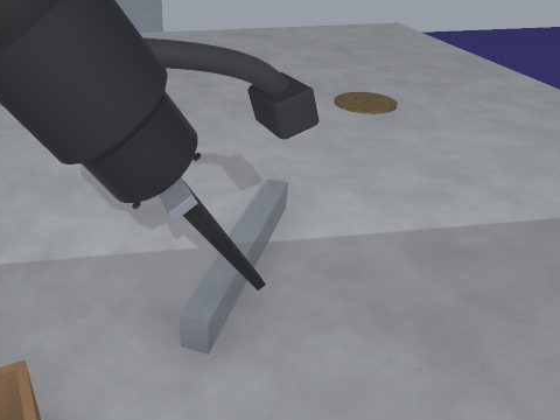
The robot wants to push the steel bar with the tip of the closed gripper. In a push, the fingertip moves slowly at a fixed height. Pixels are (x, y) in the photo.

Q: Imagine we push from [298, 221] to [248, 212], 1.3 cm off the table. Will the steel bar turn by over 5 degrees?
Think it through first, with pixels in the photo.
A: In the photo, it goes mostly left.
The center of mass is at [243, 250].
The push's line passes above the center of mass.
Pushing left, above the center of mass, turns it counterclockwise.
Answer: Yes
